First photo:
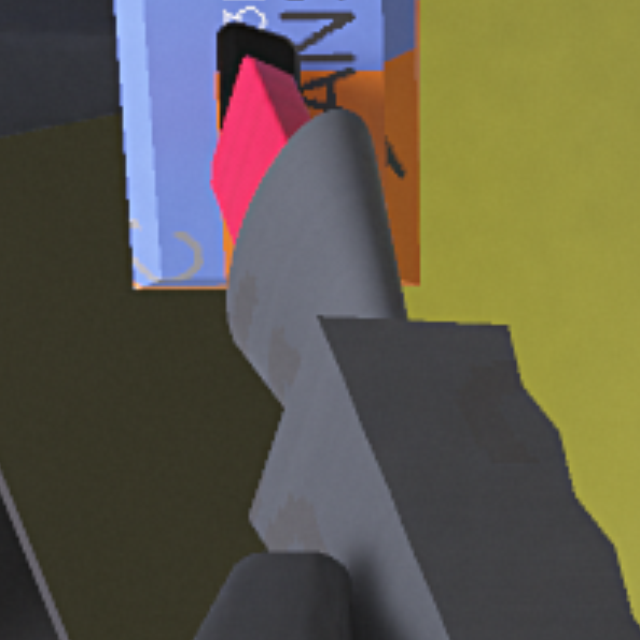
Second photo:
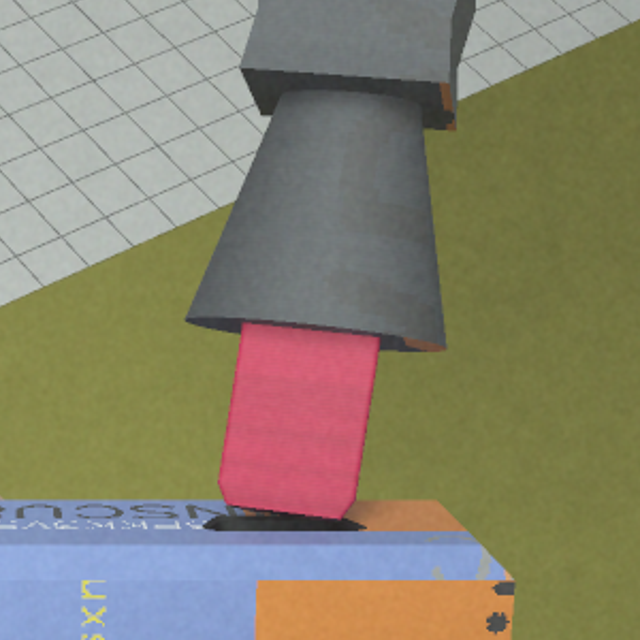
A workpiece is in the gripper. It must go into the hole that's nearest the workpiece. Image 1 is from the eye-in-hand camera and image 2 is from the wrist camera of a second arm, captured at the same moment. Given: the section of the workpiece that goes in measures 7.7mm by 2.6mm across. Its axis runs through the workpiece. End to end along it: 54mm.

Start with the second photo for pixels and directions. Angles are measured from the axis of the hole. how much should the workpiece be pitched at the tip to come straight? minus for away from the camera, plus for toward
-17.4°
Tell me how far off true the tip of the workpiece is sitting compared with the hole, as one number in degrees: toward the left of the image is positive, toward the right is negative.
6.4°
